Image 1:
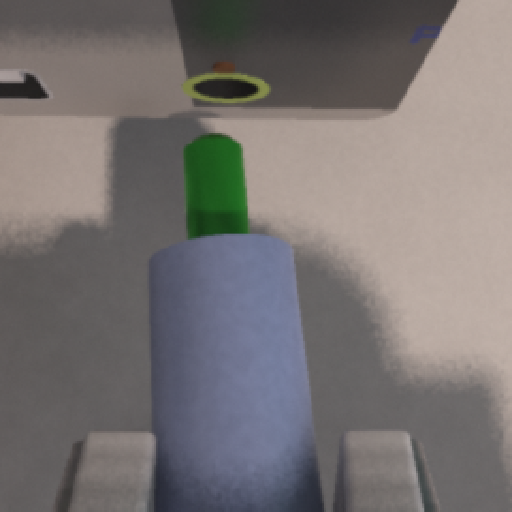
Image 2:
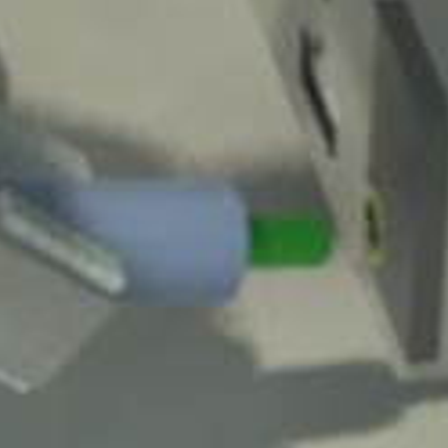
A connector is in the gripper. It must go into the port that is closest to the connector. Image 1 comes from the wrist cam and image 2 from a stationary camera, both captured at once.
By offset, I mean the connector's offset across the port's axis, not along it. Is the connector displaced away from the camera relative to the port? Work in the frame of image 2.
Yes
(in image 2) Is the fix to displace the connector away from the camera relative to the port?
No
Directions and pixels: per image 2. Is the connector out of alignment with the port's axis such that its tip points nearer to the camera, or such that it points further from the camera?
Further
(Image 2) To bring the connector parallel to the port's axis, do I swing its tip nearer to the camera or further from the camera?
Nearer
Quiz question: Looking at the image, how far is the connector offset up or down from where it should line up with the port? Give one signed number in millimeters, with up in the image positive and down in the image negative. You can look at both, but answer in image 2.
-1.1 mm
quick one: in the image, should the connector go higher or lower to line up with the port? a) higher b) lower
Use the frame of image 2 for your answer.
a
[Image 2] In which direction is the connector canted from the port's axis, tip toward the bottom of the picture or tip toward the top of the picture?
Down
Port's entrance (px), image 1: (225,88)
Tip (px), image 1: (212,142)
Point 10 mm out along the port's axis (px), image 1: (222,195)
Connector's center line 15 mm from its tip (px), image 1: (224,305)
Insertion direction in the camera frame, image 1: [0.00, -0.93, 0.38]
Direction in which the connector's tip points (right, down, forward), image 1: [-0.12, -0.85, 0.52]
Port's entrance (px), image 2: (372,226)
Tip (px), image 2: (325,241)
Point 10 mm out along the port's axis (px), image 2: (276,234)
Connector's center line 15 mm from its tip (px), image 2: (188,242)
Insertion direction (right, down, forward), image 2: [0.96, -0.09, 0.25]
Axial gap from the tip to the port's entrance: 4.5 mm
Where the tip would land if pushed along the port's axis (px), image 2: (368,237)
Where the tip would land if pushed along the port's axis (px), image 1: (213,96)
